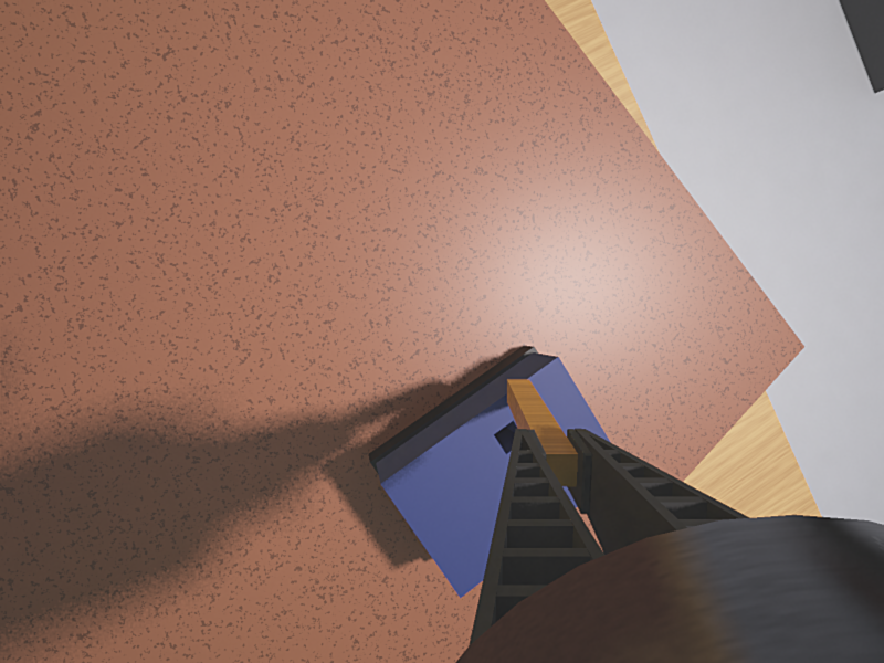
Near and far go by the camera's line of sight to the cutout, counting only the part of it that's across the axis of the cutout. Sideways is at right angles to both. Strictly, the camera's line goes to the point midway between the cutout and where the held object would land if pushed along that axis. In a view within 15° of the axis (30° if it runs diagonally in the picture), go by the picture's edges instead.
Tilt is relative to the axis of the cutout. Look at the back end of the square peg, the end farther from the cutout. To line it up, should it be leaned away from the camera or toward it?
Away
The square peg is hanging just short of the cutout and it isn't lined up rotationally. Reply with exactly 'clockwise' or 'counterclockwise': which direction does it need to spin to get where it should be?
counterclockwise
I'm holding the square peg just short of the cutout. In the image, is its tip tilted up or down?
Up
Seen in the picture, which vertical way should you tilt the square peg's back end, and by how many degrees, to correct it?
Up, 13°
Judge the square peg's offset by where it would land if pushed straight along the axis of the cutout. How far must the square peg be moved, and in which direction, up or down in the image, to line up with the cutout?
19 mm down
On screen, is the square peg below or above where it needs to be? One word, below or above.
above
